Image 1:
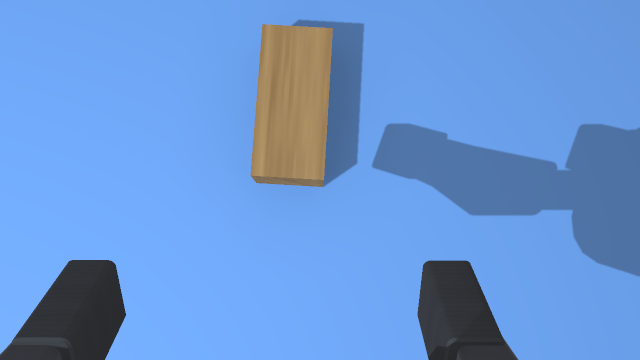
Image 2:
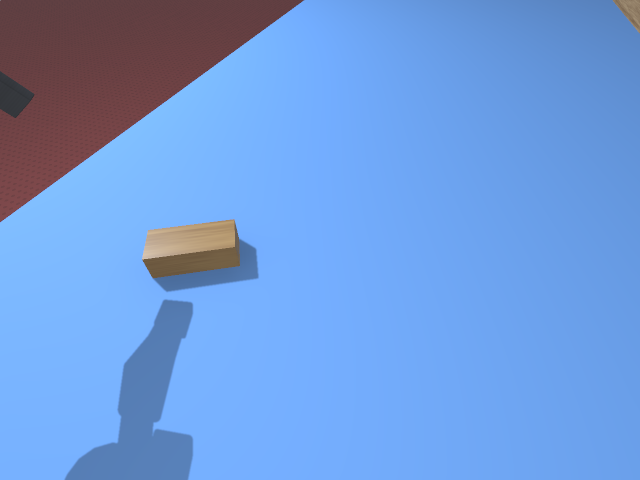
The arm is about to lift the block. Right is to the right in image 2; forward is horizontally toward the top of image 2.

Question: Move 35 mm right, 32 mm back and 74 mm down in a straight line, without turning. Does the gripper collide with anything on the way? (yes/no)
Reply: no
